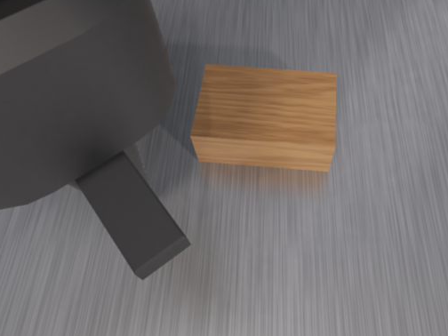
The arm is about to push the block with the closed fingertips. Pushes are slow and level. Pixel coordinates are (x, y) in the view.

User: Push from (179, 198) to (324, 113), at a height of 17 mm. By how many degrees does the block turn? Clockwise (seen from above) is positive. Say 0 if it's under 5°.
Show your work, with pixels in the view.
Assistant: In the view, it goes mostly right.
The center of mass is at (267, 117). Projected to the push's height, it's at (266, 111).
The push's line passes below the center of mass.
Pushing right, below the center of mass, turns it counterclockwise.
Answer: -30
